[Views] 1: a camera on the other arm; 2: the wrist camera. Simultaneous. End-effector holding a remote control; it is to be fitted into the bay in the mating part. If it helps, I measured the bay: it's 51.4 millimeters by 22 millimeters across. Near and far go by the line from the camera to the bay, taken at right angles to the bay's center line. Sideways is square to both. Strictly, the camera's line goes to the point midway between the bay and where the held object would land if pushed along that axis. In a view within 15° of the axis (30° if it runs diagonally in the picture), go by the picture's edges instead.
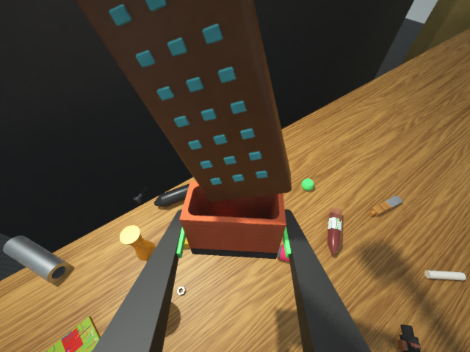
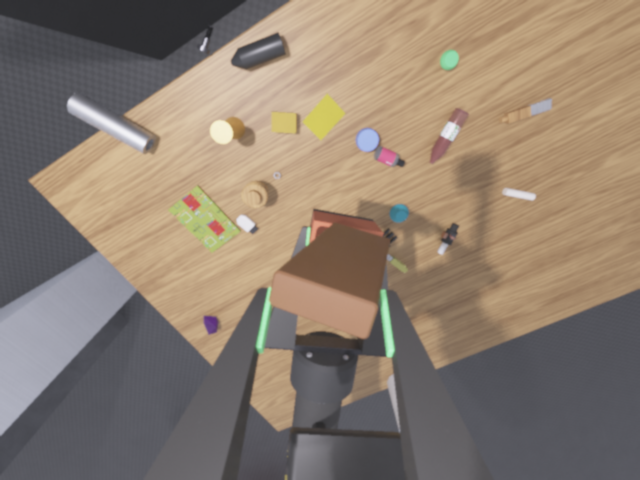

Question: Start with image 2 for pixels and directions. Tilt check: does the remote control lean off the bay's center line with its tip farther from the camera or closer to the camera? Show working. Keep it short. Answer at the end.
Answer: Tip at (358, 240)
50 mm back along its center line: (347, 259)
If it were straight, that would be at (370, 266)
The difference has a component of 13.2 px closer to the camera
At about 1.43 px/mm, that's 13.2 / 1.43 = 9.2 mm
Its back end leans asin(9.2 / 50) = 11° that way, so its tip points farther from the camera
Answer: farther

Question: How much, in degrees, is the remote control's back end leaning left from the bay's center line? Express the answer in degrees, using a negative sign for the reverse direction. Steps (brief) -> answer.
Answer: Tip at (358, 240)
50 mm back along its center line: (347, 259)
If it were straight, that would be at (370, 266)
The difference has a component of 19.4 px left
At about 1.57 px/mm, that's 19.4 / 1.57 = 12.4 mm
Its back end leans asin(12.4 / 50) = 14° that way, so its tip points right
Answer: 14

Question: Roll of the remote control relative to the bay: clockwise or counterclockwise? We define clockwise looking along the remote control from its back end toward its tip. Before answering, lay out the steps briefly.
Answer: Across its tip, its midline runs from (331, 232) to (386, 249)
Matched to the bay, that would run from (331, 233) to (386, 248)
So it's rolled about 2° clockwise
Answer: clockwise

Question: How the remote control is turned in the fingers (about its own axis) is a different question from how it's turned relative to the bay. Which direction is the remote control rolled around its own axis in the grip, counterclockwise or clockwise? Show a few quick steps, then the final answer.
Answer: Across its tip, its midline runs from (331, 232) to (386, 249)
Square in the fingers, that would run from (330, 238) to (387, 242)
So it's rolled about 13° clockwise
Answer: clockwise

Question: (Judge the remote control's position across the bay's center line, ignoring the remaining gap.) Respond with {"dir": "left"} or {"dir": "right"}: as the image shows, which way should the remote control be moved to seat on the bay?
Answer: {"dir": "left"}
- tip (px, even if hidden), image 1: (249, 186)
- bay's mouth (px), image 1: (234, 201)
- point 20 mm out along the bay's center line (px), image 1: (233, 178)
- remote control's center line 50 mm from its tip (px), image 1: (216, 109)
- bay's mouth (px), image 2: (345, 243)
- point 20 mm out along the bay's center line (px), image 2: (348, 251)
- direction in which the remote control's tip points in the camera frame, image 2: [0.25, -0.25, 0.93]
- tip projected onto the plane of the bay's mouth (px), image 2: (357, 237)
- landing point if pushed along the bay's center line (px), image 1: (248, 193)

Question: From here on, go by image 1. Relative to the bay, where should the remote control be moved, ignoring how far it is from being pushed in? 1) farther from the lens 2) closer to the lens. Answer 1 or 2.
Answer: 2

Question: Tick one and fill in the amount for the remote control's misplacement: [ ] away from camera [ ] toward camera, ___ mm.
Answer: Away from camera, 5.7 mm
